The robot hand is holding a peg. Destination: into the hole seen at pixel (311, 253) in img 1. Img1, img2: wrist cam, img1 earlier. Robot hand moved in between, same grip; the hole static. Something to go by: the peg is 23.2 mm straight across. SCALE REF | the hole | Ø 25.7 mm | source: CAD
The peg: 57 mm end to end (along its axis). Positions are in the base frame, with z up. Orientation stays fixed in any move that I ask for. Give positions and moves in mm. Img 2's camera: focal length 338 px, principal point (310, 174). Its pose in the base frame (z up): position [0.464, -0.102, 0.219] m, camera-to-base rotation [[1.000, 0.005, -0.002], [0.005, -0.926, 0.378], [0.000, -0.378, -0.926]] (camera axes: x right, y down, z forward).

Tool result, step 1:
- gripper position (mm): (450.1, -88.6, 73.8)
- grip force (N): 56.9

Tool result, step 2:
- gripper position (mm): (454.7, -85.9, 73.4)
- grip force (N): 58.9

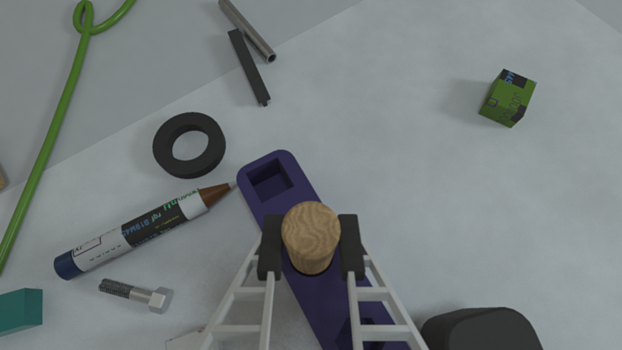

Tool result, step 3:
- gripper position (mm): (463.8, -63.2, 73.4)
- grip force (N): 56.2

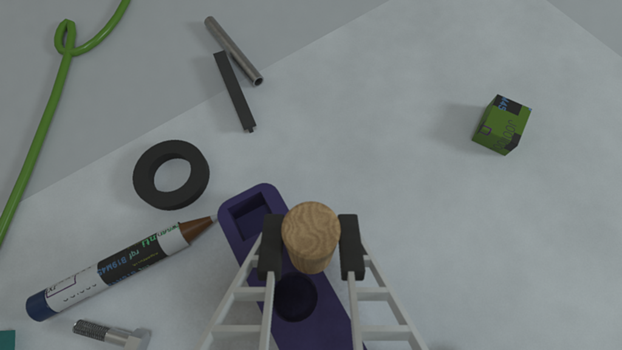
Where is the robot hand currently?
(463.8, -63.2, 73.4)

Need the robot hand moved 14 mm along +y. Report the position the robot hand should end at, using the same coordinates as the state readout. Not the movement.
(463.8, -49.2, 73.4)
